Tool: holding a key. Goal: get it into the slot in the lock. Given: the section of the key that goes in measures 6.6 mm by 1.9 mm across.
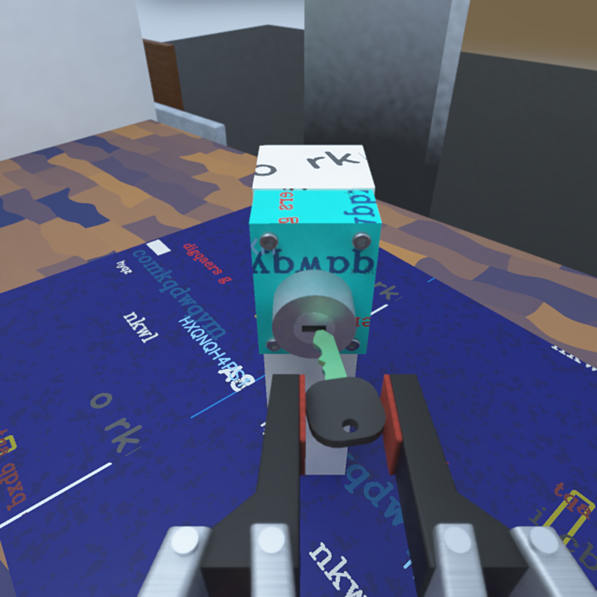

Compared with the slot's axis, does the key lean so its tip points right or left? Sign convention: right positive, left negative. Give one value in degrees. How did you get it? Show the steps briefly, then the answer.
Tip at (319, 332)
30 mm back along its center line: (345, 413)
If it were straight, that would be at (324, 414)
The difference has a component of 21.1 px right
At about 4.04 px/mm, that's 21.1 / 4.04 = 5.2 mm
Its rear end leans asin(5.2 / 30) = 10° that way, so its tip points left
=> -10
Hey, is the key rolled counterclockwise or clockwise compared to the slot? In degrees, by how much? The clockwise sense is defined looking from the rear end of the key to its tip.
0°
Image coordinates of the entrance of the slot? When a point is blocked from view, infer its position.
(314, 328)
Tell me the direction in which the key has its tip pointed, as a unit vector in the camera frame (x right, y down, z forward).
[-0.18, -0.62, 0.77]
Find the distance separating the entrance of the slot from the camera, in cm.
14.2 cm
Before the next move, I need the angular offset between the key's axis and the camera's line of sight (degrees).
45°
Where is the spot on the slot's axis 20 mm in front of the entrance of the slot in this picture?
(316, 378)
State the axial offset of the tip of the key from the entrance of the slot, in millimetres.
2.5 mm
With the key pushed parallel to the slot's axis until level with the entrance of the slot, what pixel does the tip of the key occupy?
(319, 327)
